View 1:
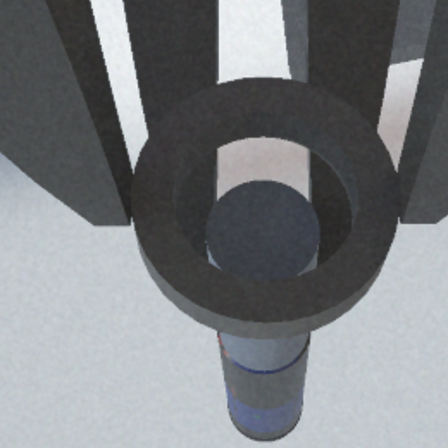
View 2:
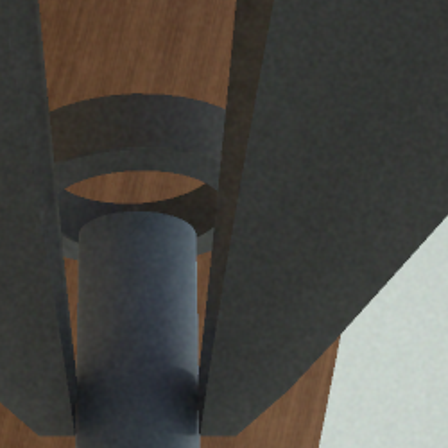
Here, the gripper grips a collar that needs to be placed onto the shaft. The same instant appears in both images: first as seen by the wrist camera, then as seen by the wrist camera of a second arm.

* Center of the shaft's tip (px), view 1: [262, 231]
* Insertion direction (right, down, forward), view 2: [0.00, 0.96, -0.29]
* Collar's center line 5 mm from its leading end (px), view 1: [265, 202]
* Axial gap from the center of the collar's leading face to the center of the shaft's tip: 3.3 mm
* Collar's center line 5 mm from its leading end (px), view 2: [134, 184]
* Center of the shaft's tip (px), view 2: [137, 237]
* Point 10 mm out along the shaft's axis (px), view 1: [262, 205]
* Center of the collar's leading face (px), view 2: [135, 213]
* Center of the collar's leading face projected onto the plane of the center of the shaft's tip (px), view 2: [135, 233]
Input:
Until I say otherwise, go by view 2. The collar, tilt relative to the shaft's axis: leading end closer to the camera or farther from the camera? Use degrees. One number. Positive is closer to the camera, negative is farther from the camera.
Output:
0
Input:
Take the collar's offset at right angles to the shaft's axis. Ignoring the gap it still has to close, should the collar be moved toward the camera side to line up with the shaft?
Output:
No
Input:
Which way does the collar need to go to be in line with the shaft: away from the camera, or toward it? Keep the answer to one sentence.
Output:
It needs to go away from the camera.
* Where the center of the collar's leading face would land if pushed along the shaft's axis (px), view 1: [264, 223]
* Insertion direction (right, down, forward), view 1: [0.00, 0.43, 0.91]
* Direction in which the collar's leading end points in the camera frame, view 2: [0.04, 0.96, -0.29]
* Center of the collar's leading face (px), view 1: [264, 215]
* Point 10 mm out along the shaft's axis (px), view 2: [137, 178]
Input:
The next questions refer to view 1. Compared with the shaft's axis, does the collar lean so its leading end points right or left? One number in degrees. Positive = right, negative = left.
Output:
-2
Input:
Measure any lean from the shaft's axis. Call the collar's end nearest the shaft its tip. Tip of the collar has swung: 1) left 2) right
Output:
1
